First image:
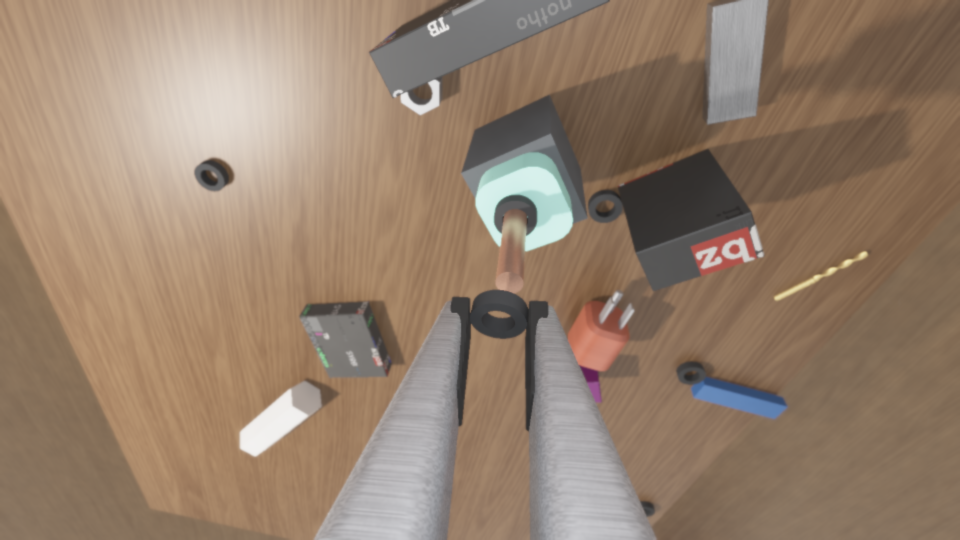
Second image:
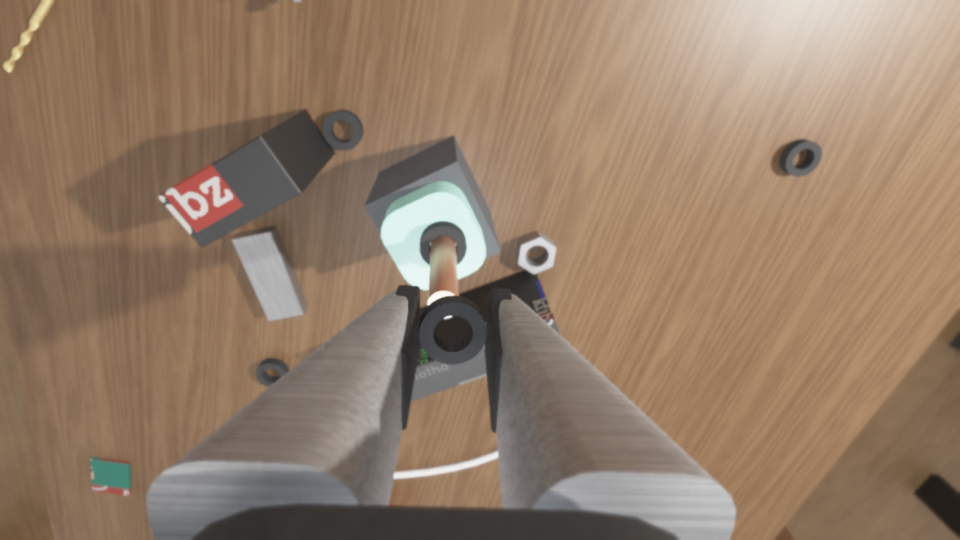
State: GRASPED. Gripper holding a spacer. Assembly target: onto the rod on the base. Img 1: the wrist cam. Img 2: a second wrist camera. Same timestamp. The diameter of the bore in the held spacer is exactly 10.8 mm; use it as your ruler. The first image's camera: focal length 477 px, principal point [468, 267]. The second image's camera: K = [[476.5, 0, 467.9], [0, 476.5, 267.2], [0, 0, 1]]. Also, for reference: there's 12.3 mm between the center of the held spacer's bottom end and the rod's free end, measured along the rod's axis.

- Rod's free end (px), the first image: [509, 283]
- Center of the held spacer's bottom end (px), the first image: [500, 307]
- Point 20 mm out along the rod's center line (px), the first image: [505, 322]
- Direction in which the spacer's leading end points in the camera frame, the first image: [0.16, -0.72, 0.68]
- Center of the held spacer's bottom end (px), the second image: [451, 325]
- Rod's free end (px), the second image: [443, 304]
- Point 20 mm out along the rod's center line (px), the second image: [443, 343]
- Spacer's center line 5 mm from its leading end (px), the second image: [453, 332]
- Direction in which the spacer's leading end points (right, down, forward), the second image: [-0.09, -0.29, 0.95]
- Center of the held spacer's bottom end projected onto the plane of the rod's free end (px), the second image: [451, 303]
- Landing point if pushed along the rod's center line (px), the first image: [502, 284]
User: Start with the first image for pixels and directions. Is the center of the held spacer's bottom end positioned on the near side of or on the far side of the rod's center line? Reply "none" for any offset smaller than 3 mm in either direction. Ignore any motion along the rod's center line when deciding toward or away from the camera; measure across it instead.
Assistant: none
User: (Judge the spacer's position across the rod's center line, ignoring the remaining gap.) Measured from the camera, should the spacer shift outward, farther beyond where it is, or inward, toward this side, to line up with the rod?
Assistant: Inward
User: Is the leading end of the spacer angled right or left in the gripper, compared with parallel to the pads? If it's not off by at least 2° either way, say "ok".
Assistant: Right
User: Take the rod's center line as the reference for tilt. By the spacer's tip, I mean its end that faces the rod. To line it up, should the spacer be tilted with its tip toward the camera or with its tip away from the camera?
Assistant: Tilt it 10° with its tip away from the camera.
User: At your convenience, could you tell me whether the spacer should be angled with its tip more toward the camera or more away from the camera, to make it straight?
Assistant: Away
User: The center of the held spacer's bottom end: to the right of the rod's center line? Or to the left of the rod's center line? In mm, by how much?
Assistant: 2 mm left
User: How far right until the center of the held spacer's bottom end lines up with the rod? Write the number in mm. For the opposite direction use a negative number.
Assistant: 2
